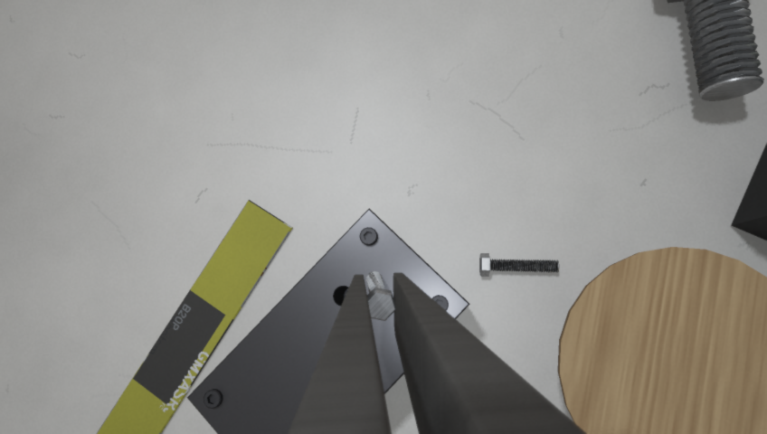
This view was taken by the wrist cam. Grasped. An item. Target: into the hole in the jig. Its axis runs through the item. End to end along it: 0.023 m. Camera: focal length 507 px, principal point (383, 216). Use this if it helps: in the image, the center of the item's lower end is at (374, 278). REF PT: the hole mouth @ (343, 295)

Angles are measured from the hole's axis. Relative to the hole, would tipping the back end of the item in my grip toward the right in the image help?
No
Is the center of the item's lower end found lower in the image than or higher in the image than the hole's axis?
higher
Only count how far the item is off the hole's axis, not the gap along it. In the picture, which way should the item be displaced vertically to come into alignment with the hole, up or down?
Down
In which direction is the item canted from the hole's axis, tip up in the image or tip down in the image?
up
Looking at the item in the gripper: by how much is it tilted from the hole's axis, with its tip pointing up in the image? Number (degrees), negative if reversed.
17.1
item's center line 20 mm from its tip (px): (379, 301)
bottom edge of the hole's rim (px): (343, 306)
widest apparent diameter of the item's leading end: 16 px
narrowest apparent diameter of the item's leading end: 15 px
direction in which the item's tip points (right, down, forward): [-0.08, -0.14, 0.99]
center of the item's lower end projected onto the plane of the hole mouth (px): (374, 278)
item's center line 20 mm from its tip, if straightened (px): (361, 274)
